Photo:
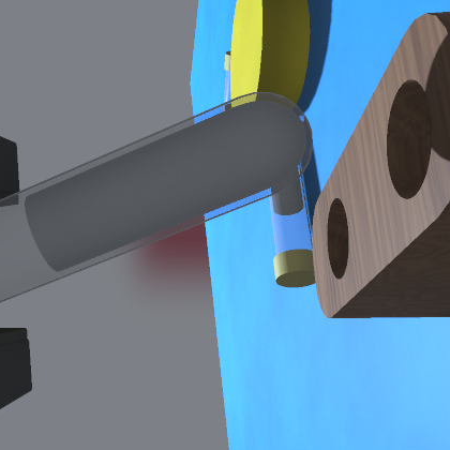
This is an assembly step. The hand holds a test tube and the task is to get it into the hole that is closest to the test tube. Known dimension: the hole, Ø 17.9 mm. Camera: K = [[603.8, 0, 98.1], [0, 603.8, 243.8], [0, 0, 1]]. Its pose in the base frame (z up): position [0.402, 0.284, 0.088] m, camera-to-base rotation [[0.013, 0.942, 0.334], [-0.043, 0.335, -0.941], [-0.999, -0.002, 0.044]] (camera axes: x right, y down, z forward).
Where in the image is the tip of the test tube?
[307, 124]
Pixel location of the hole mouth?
[407, 140]
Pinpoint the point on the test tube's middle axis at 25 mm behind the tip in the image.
[157, 186]
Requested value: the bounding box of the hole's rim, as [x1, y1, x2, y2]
[386, 79, 431, 199]
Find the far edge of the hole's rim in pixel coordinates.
[386, 140]
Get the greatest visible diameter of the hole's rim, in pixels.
120
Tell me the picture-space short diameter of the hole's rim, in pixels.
45
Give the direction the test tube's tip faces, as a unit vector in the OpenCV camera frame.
[0.91, -0.36, -0.20]
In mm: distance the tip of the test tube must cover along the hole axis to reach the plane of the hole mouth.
14.5 mm
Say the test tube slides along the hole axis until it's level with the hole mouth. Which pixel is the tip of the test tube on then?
[406, 119]
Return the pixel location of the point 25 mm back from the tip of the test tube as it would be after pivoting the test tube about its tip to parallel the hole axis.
[146, 132]
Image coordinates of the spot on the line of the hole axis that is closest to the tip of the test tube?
[308, 144]
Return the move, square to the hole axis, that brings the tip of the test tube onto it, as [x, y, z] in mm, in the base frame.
[2.9, 1.0, -0.1]
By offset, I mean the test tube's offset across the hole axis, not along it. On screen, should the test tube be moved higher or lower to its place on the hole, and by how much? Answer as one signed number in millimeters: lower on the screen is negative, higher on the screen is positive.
-3.1 mm
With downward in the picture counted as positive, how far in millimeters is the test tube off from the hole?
-3.1 mm
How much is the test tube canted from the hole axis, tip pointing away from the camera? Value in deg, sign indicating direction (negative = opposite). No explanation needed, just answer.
-1
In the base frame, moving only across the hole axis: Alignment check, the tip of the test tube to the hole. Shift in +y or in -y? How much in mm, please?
1.0 mm +y
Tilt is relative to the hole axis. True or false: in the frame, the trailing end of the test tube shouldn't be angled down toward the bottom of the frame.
True
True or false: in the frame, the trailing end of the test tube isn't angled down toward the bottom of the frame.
False
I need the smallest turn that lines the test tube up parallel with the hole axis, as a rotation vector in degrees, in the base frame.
[2, -20, -1]
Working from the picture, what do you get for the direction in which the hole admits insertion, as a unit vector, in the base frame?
[-0.05, 0.07, -1.00]
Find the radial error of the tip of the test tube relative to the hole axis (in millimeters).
3.1
